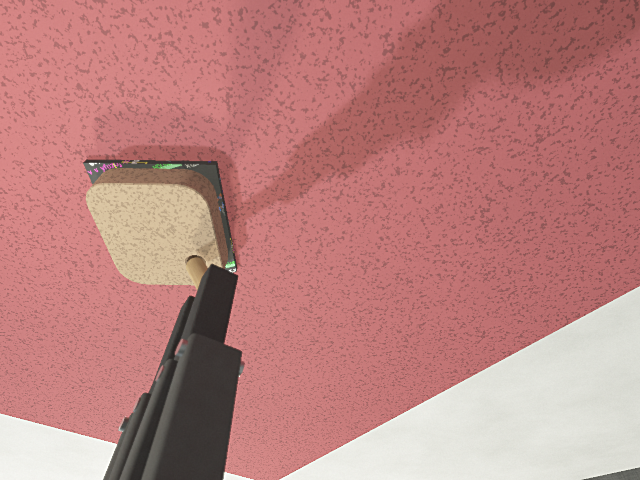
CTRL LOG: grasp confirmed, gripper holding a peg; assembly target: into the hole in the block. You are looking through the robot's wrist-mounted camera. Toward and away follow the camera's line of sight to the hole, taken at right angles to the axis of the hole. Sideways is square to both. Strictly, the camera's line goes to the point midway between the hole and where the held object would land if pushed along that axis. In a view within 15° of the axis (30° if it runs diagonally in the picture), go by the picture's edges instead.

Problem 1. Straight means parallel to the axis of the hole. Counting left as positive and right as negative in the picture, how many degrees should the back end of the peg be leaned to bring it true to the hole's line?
20°
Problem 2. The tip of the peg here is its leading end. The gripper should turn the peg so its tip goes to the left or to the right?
So the tip goes to the right.
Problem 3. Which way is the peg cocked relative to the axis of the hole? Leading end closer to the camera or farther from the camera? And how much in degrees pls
farther, 29 degrees
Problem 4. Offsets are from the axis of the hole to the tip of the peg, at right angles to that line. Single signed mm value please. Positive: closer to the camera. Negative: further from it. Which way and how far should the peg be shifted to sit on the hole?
-2.6
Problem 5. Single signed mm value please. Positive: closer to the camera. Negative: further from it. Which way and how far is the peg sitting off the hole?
2.6
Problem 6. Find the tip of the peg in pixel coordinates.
(195, 266)
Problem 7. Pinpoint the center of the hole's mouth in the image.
(196, 263)
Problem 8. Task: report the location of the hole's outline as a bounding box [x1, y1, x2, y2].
[186, 256, 205, 269]
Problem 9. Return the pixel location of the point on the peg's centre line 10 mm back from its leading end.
(200, 274)
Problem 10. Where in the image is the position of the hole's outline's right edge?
(205, 266)
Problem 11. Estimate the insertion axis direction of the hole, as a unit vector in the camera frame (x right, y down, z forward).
[0.02, -0.65, 0.76]
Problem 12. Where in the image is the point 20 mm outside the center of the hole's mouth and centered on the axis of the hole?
(184, 294)
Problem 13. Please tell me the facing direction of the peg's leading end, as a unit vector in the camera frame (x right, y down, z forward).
[-0.49, -0.34, 0.80]
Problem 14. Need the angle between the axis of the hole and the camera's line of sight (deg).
47 degrees
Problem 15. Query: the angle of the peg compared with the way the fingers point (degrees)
33 degrees
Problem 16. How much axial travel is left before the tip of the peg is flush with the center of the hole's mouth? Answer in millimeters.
4.3 mm
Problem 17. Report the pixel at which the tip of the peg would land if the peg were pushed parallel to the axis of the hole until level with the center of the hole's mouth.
(197, 259)
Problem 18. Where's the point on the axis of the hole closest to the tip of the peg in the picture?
(193, 269)
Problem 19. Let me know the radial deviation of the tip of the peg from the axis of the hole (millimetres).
2.6 mm
